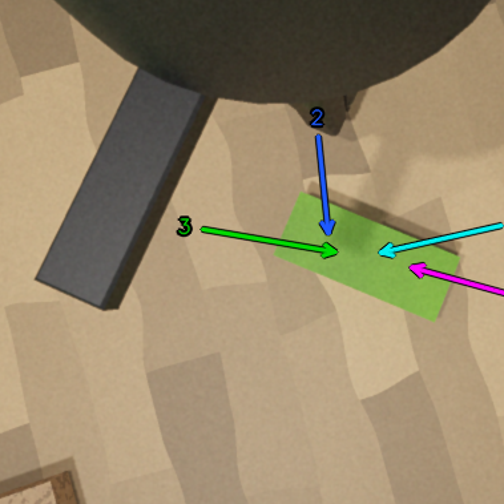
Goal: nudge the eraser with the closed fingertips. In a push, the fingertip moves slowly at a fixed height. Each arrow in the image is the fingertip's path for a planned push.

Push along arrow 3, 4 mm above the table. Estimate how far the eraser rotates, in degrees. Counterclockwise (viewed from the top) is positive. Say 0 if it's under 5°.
0
